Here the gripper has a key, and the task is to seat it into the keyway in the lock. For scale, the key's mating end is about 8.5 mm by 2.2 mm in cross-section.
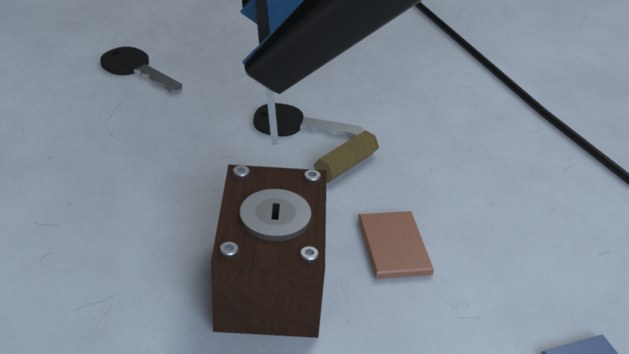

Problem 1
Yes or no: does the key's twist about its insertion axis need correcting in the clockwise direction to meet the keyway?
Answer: Yes

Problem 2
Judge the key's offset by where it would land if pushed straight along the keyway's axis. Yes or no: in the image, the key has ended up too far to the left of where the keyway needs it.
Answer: Yes

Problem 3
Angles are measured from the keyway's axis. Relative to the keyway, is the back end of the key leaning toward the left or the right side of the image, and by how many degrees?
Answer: Toward the left side, 5.6 degrees

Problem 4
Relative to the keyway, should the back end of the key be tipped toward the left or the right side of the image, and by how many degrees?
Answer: Toward the right side, 5.6 degrees

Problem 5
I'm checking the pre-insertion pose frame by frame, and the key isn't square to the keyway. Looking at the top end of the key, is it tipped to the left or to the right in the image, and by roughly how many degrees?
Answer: To the left, about 5.6°

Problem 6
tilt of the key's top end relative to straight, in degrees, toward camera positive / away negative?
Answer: +7.1°

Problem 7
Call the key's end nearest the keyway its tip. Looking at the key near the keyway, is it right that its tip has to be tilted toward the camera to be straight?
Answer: Yes
